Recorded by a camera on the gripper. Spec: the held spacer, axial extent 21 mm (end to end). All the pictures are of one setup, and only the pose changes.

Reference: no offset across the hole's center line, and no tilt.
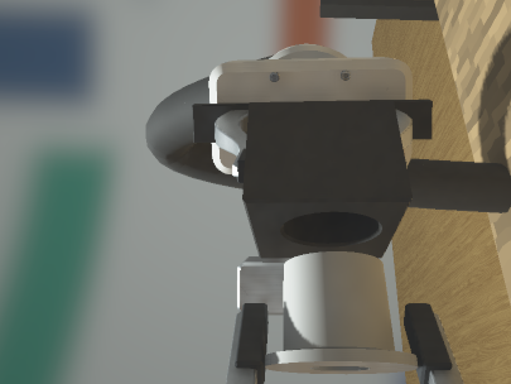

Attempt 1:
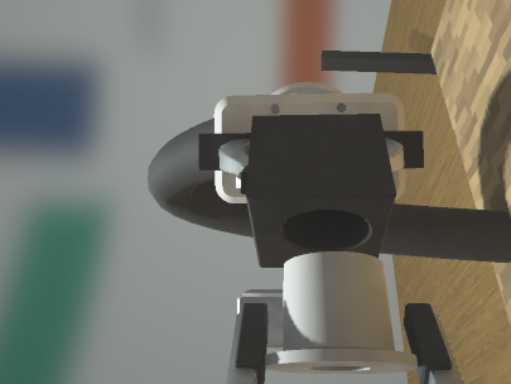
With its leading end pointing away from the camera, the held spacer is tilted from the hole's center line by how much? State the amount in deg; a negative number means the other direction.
-7

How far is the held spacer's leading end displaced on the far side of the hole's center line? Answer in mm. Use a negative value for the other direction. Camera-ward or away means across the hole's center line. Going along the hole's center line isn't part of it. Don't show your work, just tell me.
-8.6

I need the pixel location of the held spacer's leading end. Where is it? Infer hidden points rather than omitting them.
[332, 266]

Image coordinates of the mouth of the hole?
[325, 233]

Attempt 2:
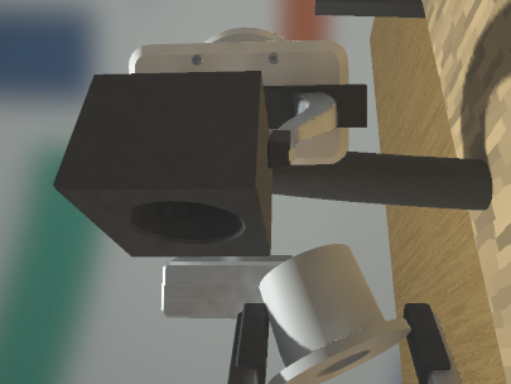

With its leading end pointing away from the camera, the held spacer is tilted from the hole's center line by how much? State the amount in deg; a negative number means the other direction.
7

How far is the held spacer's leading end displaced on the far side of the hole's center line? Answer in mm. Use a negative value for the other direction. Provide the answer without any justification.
15.6

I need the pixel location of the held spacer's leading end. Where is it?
[306, 269]

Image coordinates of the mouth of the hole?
[185, 224]
